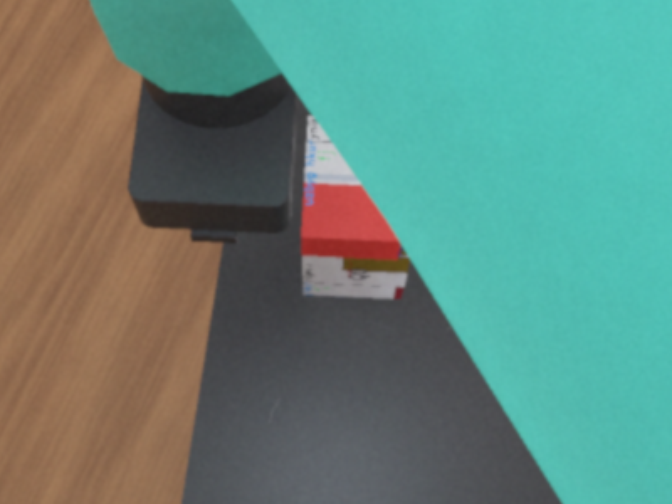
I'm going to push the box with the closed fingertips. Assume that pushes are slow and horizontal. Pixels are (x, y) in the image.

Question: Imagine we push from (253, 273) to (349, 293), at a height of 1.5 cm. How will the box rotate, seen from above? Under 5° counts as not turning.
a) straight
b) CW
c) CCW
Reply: c
